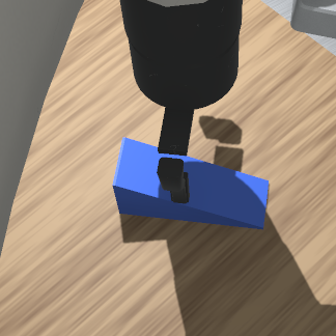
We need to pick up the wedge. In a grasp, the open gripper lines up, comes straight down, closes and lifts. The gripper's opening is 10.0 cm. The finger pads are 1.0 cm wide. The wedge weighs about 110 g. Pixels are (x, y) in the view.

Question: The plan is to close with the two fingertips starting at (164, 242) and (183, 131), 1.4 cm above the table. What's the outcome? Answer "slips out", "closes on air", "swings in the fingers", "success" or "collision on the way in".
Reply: success
